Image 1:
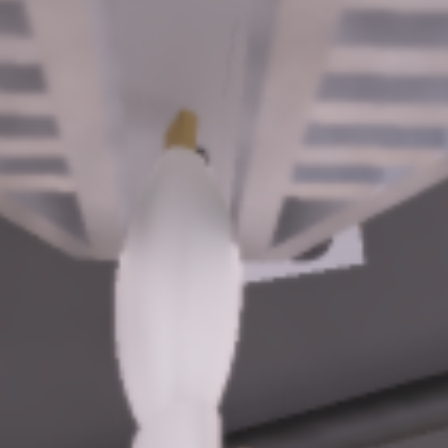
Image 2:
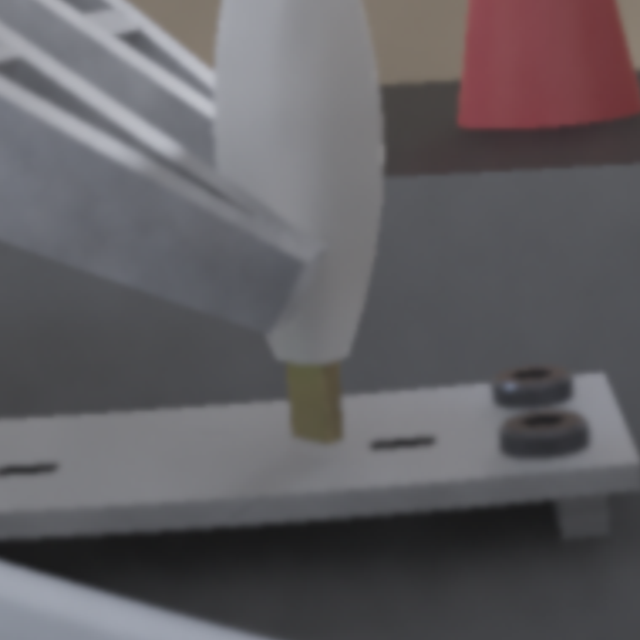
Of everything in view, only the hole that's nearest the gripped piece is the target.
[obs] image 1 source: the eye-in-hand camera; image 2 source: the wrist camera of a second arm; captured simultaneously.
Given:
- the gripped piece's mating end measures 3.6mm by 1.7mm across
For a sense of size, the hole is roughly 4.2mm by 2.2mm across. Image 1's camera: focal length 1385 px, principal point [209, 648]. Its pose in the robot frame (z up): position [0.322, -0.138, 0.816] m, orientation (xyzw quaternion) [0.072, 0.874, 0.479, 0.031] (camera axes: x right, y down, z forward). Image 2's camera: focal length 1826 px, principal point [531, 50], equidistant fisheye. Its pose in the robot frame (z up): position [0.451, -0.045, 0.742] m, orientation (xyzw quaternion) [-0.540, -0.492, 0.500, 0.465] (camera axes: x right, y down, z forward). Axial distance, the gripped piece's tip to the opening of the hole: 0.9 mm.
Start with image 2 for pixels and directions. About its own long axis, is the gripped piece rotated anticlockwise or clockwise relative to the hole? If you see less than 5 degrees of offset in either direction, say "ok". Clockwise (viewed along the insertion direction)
Clockwise

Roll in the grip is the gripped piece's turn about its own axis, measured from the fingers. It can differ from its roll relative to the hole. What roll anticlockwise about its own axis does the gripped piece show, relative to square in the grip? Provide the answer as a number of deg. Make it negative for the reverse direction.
-27
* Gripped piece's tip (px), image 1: [180, 125]
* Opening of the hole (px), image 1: [195, 168]
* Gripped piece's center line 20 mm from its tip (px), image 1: [177, 290]
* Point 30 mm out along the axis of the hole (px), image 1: [199, 410]
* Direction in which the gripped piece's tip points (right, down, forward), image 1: [0.00, -0.86, 0.50]
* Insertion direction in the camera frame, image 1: [-0.02, -0.84, 0.54]
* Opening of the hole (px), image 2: [402, 443]
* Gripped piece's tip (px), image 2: [317, 438]
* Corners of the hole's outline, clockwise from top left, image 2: [371, 441], [433, 436], [433, 445], [370, 450]
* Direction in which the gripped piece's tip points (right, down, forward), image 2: [0.04, 1.00, 0.09]
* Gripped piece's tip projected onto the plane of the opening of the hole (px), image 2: [319, 450]
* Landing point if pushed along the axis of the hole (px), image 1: [180, 118]

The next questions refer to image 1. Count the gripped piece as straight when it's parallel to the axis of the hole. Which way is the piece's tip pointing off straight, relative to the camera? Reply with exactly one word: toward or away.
toward

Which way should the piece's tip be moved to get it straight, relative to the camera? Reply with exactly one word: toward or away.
away
